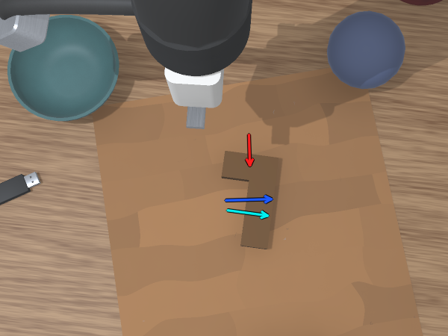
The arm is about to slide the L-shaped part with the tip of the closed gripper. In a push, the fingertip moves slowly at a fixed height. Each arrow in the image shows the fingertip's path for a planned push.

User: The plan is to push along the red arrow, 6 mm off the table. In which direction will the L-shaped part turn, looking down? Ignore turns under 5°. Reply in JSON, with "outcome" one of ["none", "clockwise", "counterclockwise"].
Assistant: {"outcome": "none"}

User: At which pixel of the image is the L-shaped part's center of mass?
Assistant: (254, 193)

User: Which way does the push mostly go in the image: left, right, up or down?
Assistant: down

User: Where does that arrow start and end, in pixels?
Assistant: From (248, 134) to (249, 165)
